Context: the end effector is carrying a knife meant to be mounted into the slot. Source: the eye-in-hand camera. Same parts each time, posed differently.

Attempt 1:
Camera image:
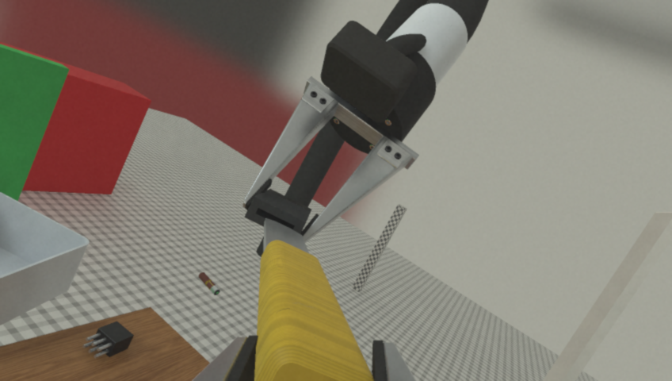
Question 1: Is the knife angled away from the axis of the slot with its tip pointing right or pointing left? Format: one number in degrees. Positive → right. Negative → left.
-9.5
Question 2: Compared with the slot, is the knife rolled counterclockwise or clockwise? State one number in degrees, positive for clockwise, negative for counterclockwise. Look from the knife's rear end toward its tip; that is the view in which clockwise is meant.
+0.8
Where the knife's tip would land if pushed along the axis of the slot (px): (283, 225)

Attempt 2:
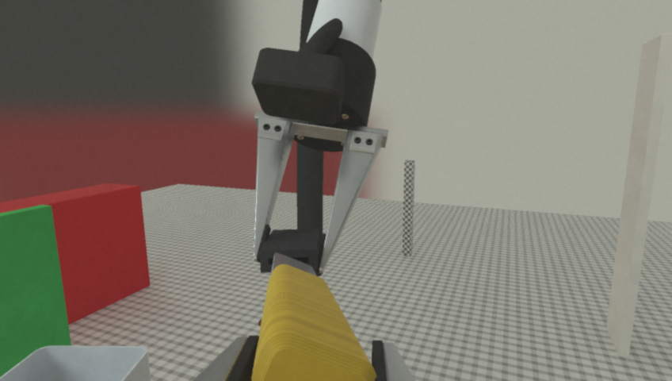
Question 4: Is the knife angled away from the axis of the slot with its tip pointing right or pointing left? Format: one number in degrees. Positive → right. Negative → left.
-3.6
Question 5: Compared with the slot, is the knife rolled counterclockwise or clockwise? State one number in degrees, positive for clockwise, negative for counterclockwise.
+24.3
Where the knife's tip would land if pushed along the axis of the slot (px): (293, 258)

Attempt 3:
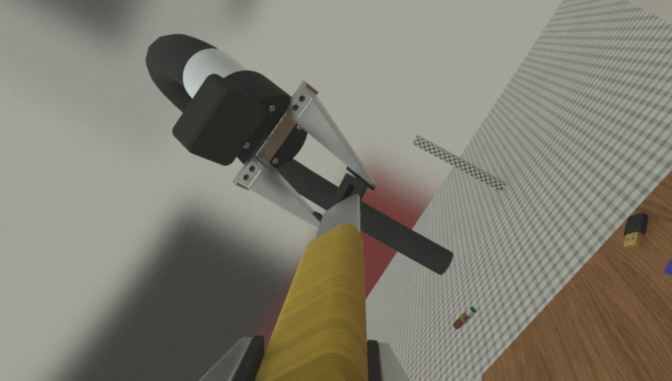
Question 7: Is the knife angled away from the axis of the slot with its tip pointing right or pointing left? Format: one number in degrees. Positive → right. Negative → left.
-1.8
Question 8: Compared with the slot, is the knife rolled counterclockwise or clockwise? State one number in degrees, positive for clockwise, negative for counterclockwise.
+31.7
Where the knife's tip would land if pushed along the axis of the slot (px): (343, 202)
